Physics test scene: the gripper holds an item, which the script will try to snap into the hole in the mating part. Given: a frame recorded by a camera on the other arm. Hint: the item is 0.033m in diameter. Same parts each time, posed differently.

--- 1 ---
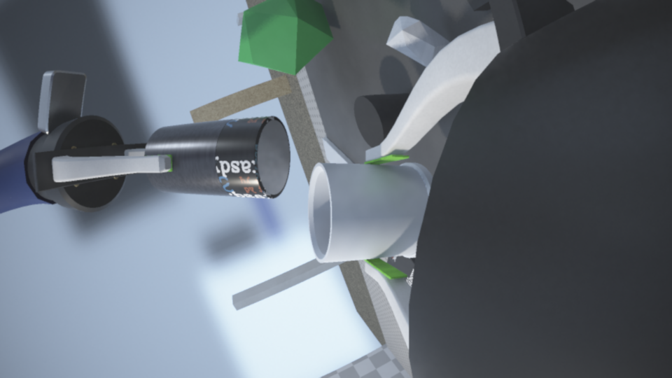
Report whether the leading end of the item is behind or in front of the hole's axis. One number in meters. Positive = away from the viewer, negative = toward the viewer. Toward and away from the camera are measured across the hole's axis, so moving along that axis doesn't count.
-0.005
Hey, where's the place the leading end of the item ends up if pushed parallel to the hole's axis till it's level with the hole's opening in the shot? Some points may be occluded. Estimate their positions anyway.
[320, 158]
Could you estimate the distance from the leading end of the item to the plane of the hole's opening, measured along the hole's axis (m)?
0.019

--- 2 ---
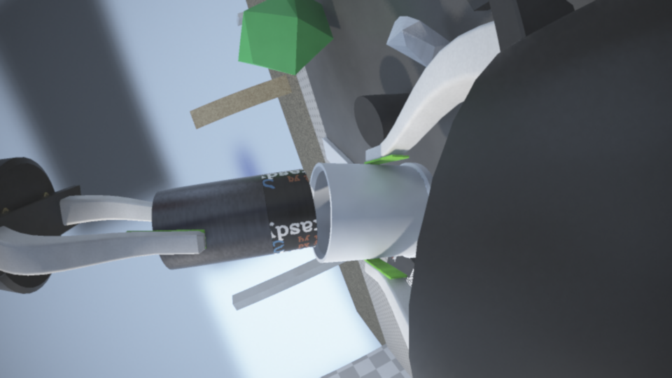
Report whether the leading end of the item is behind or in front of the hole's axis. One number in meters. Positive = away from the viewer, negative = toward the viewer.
-0.001
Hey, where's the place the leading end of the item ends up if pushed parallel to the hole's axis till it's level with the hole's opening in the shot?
[318, 207]
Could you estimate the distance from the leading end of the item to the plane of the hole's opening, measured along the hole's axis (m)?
0.005
